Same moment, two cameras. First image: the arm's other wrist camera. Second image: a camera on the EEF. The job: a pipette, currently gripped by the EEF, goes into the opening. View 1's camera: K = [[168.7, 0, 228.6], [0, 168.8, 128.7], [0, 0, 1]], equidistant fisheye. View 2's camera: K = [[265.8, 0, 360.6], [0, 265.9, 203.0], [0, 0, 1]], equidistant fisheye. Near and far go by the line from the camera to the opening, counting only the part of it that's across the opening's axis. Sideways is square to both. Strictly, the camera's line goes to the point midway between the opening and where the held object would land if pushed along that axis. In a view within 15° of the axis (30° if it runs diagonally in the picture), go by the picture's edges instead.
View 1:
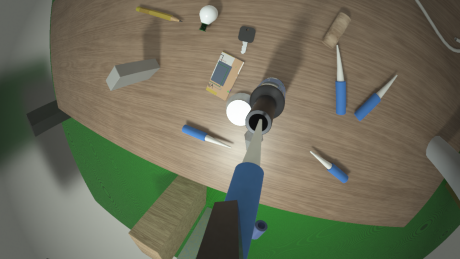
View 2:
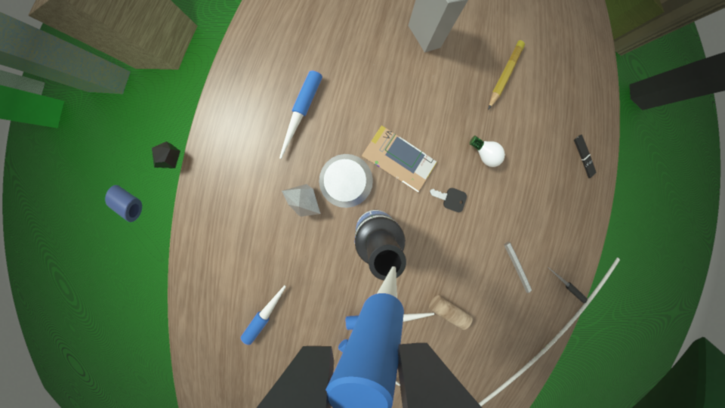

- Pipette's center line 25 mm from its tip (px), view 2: [389, 285]
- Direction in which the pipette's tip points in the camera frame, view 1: [0.26, -0.58, 0.77]
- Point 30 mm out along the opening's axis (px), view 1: [249, 141]
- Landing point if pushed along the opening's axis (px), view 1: [261, 119]
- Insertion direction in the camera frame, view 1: [0.32, -0.41, 0.85]
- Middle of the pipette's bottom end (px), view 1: [260, 120]
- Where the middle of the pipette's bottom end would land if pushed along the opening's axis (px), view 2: [393, 267]
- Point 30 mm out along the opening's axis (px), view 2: [394, 281]
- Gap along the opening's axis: 2.3 mm
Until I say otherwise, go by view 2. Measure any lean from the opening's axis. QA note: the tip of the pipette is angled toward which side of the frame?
Right
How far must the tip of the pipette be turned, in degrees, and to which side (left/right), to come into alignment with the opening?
11 degrees, left
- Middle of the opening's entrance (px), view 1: [258, 122]
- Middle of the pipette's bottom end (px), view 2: [393, 268]
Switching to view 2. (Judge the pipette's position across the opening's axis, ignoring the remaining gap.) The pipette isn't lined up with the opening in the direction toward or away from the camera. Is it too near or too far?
Too far
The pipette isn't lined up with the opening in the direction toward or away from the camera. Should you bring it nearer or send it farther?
Nearer
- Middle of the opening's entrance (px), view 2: [387, 263]
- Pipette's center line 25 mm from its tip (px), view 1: [256, 141]
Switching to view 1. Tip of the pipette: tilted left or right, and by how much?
Left by 6°
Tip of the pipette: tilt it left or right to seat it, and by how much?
Right by 6°
